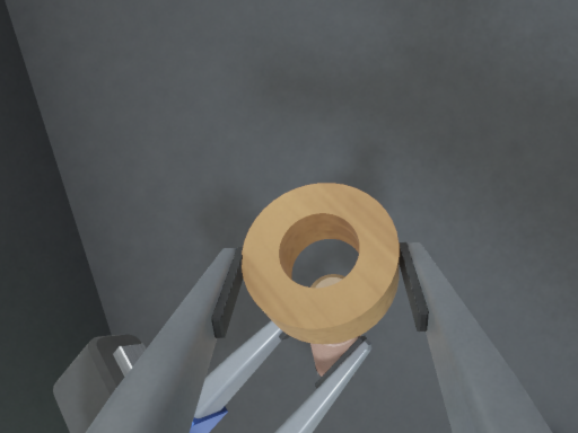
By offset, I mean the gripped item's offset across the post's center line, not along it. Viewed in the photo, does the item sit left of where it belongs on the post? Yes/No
Yes

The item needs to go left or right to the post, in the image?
Right

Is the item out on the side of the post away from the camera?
No

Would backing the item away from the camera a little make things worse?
No

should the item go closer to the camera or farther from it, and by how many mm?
farther from the camera, 4.8 mm

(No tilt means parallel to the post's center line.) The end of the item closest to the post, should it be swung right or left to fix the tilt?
It should be swung left.

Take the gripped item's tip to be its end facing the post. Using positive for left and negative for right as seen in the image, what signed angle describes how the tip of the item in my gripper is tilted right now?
-7°
